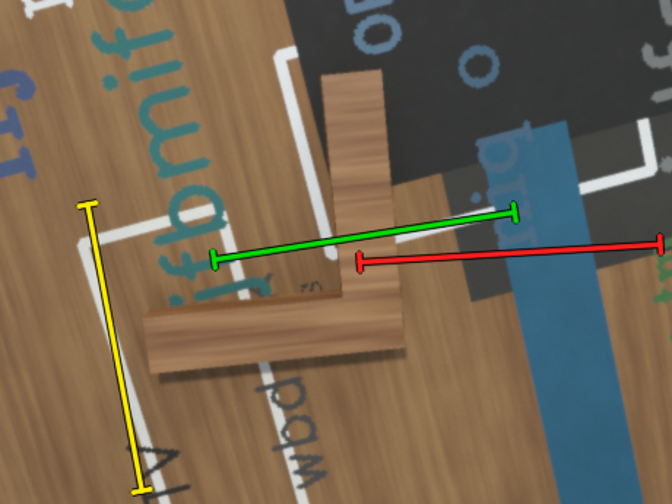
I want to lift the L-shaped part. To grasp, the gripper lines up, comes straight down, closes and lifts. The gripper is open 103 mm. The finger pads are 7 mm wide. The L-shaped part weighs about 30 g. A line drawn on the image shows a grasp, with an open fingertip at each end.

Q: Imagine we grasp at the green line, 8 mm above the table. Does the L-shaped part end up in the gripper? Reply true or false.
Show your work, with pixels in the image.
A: Open fingertips: [214, 259] and [514, 212]
Way in: clear.
The fingers overlap it by 9 mm from their tips.
Width at the pads: 19 mm
Once gripped, the pads press on it head-on.
Weight: about 30 g
Center of mass: [313, 263], 19 mm horizontally from the middle of where it's gripped
The pads can hold that.
Answer: true
